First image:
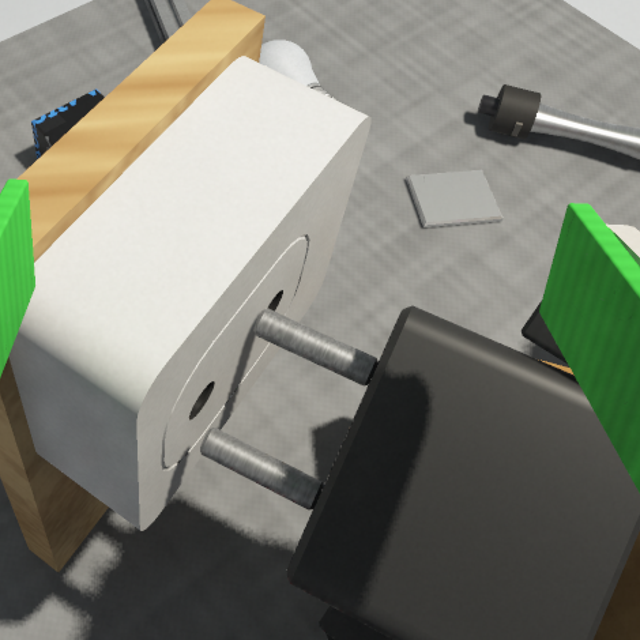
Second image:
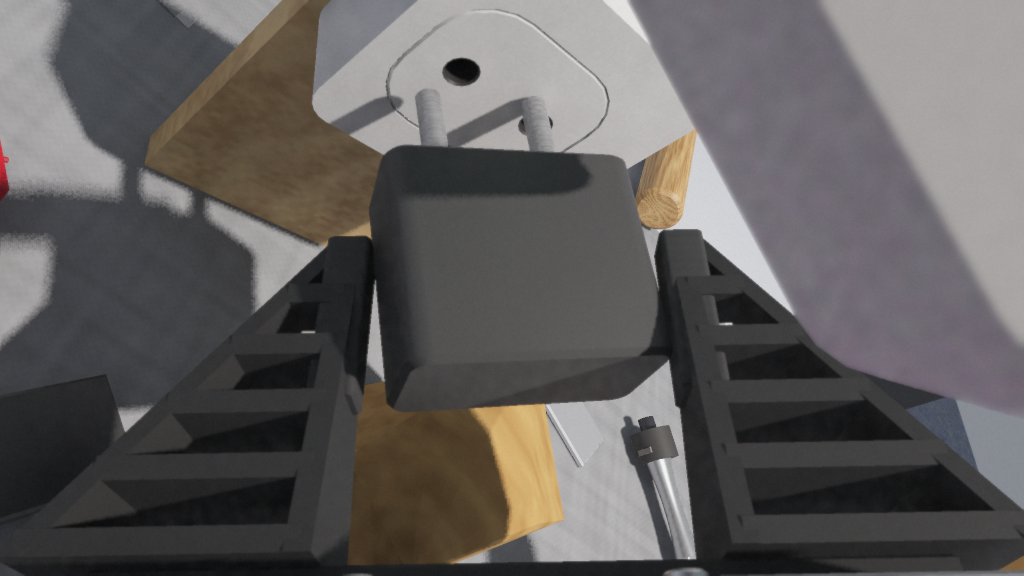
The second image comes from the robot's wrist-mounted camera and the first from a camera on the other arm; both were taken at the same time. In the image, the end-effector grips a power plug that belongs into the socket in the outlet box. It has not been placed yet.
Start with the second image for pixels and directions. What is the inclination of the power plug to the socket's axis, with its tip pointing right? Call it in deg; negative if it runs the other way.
-5

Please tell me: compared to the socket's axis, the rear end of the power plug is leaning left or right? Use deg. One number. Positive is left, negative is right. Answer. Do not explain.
-5

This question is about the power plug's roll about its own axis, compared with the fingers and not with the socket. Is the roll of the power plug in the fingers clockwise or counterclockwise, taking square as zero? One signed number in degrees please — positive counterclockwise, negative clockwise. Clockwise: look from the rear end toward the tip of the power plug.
-17

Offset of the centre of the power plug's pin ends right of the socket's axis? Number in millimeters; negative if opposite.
-3.3

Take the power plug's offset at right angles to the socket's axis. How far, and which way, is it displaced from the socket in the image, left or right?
3.3 mm left

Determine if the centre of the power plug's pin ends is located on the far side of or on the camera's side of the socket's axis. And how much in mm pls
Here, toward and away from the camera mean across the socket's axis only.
2.1 mm to the camera's side

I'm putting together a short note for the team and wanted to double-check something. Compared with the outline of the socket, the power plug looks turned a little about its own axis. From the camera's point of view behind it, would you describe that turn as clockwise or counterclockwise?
Counterclockwise

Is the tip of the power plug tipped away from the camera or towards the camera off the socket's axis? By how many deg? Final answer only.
5 degrees towards

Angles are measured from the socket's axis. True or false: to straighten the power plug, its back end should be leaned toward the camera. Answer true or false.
true

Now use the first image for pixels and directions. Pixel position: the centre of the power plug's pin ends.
(231, 379)

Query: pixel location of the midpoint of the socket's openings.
(238, 352)

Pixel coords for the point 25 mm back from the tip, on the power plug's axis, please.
(394, 458)

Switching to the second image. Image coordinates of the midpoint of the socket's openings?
(500, 99)

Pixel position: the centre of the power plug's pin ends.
(481, 98)

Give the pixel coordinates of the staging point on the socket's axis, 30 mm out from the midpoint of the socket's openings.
(511, 239)

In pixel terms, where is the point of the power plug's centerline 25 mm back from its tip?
(502, 221)

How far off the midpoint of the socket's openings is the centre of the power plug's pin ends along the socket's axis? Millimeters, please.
1.4 mm

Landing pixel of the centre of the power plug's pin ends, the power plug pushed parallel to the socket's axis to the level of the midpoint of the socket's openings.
(480, 92)

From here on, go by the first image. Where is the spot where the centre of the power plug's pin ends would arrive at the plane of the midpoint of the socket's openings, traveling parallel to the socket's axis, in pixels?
(223, 374)
